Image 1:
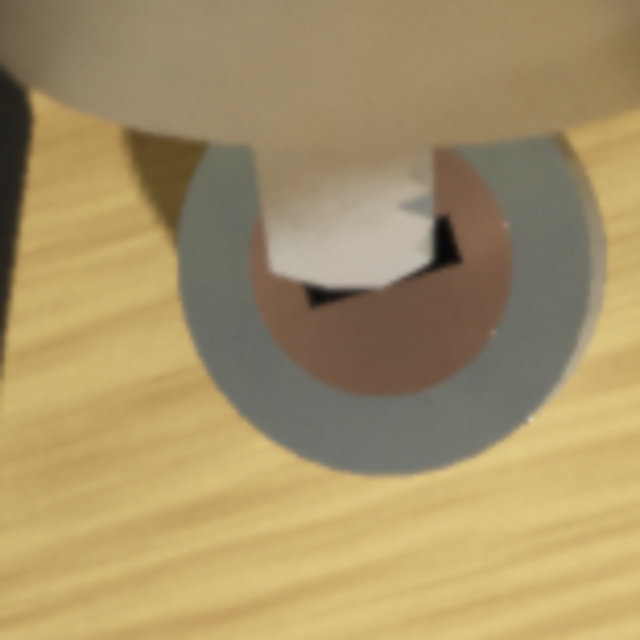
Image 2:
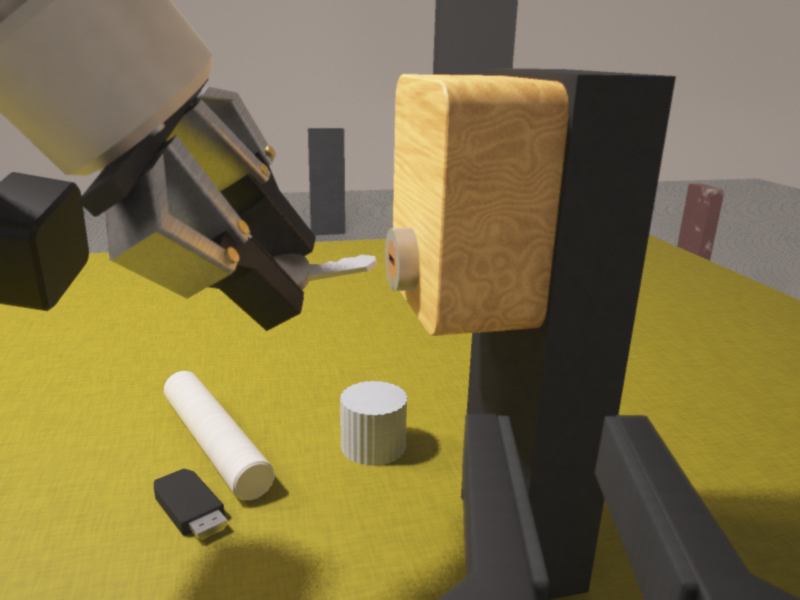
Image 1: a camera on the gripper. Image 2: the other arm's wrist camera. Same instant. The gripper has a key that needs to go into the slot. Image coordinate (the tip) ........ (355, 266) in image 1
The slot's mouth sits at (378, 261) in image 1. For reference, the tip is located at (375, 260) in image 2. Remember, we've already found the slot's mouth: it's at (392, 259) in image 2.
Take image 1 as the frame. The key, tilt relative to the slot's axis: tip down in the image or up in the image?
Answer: down
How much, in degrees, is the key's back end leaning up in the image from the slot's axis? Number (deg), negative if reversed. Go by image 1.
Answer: 16.9
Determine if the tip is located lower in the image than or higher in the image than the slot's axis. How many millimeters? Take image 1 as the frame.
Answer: 0.0 mm
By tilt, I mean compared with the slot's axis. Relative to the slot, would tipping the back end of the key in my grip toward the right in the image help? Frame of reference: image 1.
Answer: No
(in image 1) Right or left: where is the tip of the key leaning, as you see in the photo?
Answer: left
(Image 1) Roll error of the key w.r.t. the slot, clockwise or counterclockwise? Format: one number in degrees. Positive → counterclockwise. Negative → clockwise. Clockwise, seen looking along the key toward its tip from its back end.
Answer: -15.2
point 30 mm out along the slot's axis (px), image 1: (214, 291)
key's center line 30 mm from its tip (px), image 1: (354, 56)
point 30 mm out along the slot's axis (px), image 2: (306, 264)
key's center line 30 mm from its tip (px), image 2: (293, 274)
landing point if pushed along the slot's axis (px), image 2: (391, 259)
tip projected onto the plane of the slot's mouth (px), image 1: (379, 261)
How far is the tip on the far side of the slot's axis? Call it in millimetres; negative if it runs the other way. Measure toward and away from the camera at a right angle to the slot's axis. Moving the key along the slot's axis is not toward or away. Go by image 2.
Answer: 0.0
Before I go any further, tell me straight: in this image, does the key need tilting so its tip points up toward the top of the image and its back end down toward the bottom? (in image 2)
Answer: No
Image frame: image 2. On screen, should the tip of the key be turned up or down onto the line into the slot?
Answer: down
